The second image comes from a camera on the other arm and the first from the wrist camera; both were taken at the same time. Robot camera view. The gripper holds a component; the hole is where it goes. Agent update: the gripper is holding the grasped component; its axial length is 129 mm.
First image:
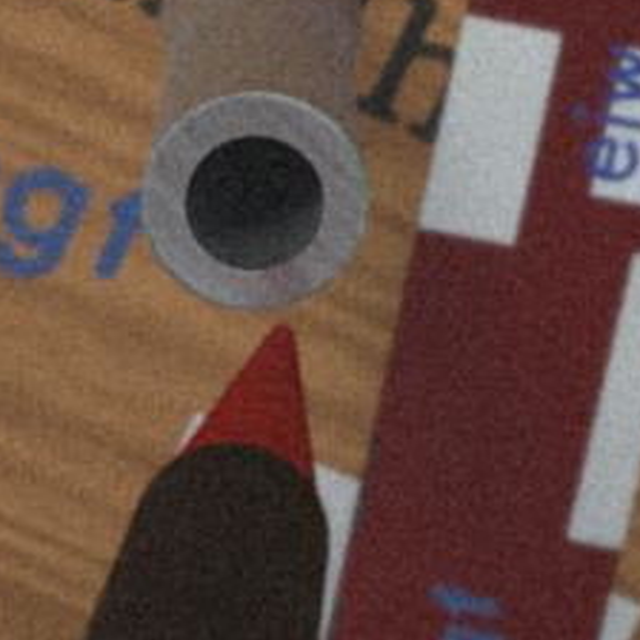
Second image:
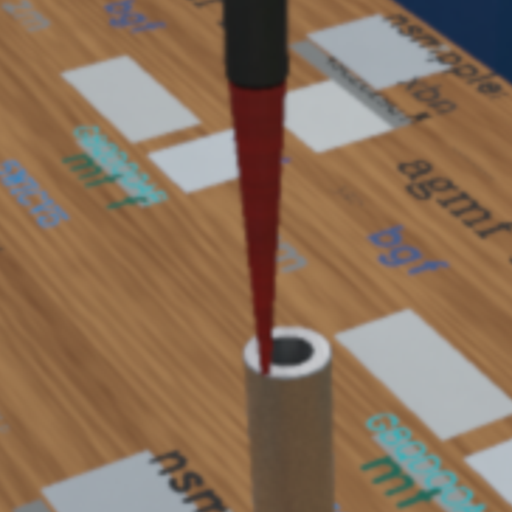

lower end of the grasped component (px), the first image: x=282, y=336
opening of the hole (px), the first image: x=254, y=203
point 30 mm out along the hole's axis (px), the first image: x=250, y=322
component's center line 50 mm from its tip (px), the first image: x=236, y=515
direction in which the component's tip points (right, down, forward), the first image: [-0.02, -0.07, 1.00]
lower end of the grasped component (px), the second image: x=265, y=372
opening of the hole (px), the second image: x=287, y=351
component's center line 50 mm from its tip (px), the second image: x=257, y=103
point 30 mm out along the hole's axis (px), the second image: x=281, y=207
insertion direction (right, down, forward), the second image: [0.01, 0.71, 0.71]
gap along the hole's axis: 2 mm
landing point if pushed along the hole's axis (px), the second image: x=266, y=380
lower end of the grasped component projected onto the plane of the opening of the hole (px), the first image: x=282, y=329

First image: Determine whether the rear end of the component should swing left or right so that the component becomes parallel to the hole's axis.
right

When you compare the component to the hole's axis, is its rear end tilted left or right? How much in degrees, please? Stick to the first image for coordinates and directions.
left, 3°

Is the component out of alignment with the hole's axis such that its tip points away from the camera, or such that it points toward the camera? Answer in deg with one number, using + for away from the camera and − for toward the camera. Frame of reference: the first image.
6

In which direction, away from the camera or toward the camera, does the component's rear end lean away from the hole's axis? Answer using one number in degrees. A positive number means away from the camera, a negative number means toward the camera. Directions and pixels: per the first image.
-6

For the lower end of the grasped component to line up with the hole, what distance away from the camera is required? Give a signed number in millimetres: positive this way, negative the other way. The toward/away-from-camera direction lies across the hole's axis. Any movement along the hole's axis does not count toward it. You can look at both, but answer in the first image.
-10

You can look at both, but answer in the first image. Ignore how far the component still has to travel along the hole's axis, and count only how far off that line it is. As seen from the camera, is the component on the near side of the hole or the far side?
far

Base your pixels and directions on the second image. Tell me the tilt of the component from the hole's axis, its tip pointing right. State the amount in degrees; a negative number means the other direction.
-1

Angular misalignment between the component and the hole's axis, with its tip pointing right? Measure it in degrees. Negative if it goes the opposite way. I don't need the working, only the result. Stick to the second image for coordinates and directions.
-1
